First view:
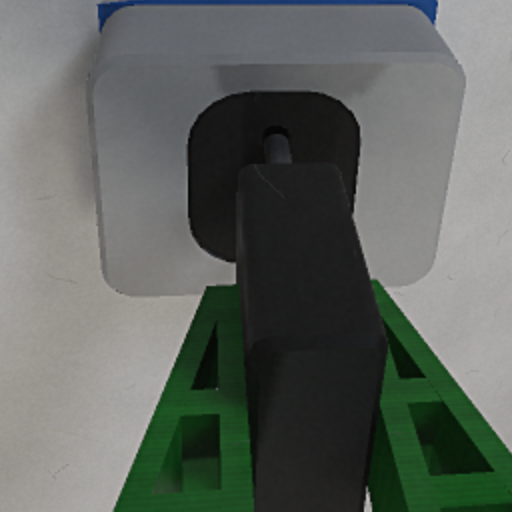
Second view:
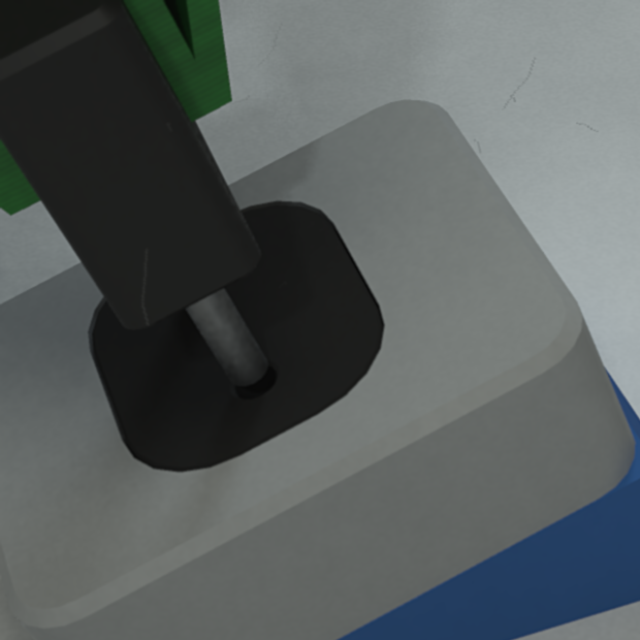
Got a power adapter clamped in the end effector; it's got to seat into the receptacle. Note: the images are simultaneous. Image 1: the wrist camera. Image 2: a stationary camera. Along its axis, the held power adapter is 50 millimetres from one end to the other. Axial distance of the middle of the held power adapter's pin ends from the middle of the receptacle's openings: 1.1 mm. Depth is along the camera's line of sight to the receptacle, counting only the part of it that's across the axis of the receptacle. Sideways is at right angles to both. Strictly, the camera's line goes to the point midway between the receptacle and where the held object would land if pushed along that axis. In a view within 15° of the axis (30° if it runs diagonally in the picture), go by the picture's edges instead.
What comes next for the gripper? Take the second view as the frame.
It's lined up and straight, so guide it straight in.

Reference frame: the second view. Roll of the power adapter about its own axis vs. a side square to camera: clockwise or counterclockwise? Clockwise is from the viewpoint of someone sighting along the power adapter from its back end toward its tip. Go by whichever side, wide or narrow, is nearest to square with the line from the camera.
Clockwise
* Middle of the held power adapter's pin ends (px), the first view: (273, 187)
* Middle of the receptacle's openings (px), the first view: (273, 182)
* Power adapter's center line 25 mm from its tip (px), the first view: (288, 293)
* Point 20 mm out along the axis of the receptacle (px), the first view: (284, 262)
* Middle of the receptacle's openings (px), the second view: (231, 328)
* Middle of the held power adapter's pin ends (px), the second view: (227, 322)
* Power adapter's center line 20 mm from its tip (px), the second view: (147, 189)
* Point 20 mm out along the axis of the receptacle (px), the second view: (152, 196)
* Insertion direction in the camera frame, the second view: [0.30, 0.65, 0.69]
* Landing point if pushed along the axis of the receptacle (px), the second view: (231, 329)
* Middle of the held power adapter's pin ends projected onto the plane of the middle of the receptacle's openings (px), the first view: (273, 183)

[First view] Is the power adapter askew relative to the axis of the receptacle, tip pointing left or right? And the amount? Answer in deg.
0.2° right

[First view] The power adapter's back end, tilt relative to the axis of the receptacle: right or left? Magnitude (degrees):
0.2° left
